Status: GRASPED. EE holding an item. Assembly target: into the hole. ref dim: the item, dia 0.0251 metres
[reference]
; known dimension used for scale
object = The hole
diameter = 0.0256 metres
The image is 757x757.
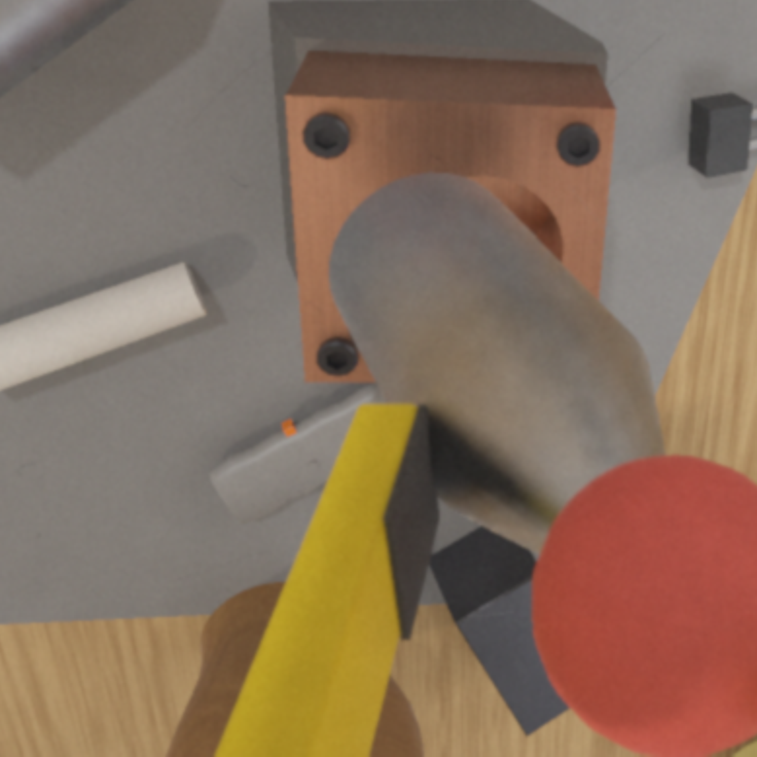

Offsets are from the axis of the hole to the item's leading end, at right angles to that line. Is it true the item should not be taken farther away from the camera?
No
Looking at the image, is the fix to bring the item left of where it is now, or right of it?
The fix is to bring it right.
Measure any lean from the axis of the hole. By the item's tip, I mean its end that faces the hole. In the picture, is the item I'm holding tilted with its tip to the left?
Yes
